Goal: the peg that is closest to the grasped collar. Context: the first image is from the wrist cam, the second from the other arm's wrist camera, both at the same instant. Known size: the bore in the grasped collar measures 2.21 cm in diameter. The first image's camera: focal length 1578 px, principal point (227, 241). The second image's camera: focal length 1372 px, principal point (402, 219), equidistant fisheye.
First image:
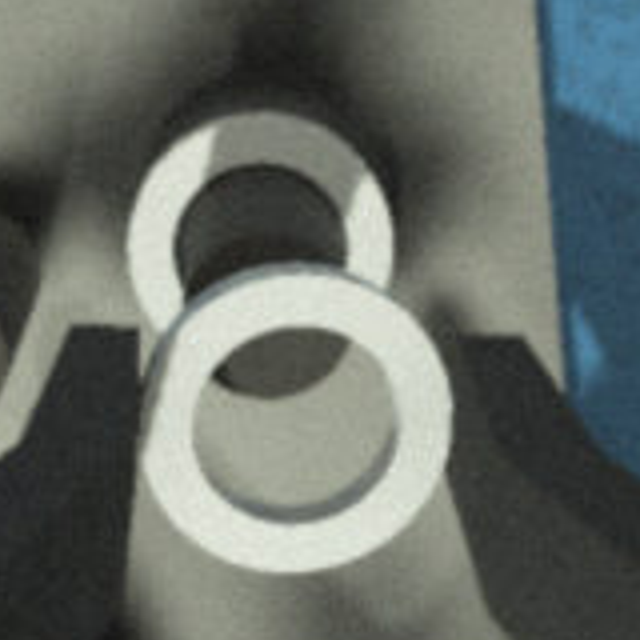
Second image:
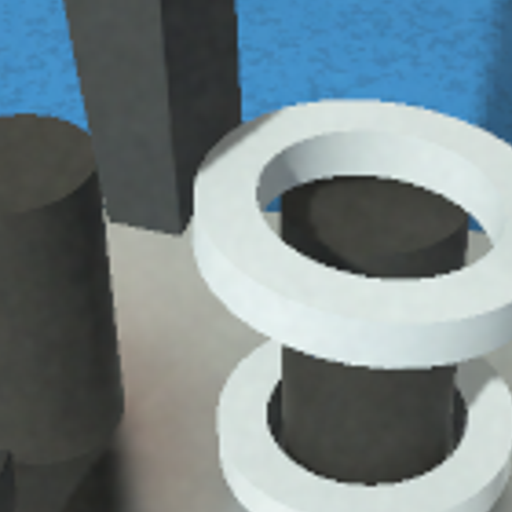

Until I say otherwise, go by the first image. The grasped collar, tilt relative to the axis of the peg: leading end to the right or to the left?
left
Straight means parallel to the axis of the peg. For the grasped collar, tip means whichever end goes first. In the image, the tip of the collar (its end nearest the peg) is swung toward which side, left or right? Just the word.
left
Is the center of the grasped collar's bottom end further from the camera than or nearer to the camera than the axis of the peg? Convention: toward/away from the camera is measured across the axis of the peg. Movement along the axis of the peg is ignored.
further
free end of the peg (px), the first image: (268, 317)
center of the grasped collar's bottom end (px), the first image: (290, 410)
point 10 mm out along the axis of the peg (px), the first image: (271, 346)
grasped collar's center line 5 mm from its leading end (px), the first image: (296, 426)
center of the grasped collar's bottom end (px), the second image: (374, 245)
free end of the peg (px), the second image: (375, 196)
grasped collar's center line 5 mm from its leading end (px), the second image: (381, 201)
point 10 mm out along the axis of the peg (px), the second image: (378, 107)
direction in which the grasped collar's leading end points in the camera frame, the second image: [-0.13, 0.80, 0.59]
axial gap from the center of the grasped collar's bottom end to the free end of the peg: 2 mm
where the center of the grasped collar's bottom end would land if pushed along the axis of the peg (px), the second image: (374, 259)
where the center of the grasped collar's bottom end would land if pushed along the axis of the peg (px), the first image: (289, 404)
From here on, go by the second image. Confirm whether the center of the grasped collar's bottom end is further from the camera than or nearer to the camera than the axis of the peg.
nearer
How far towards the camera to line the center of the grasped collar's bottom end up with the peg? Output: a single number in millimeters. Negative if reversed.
-10
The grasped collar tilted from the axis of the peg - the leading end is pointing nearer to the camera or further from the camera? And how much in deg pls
0.9° further
